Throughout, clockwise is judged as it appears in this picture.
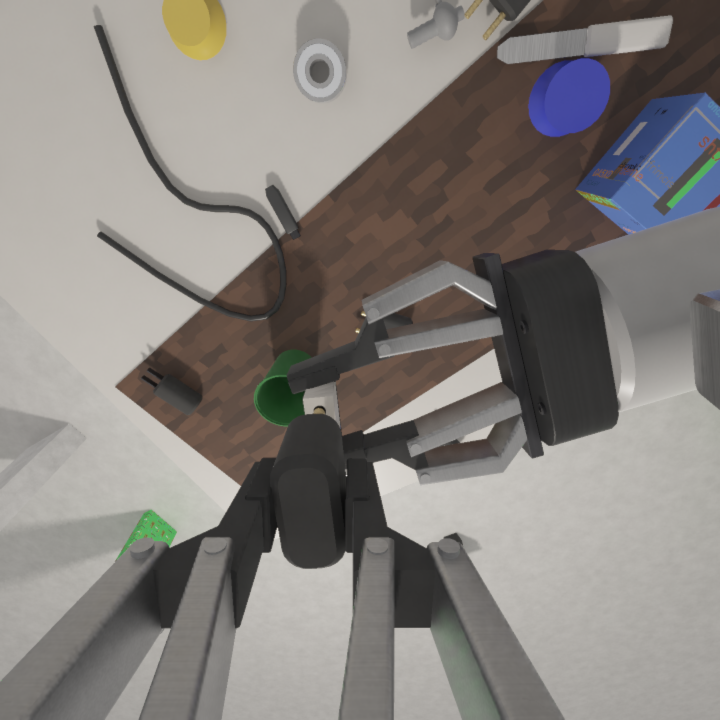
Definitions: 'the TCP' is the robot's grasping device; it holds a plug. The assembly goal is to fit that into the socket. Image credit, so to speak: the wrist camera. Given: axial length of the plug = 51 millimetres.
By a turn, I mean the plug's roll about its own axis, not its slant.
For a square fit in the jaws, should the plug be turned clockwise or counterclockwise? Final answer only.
clockwise

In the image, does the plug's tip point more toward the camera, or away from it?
away
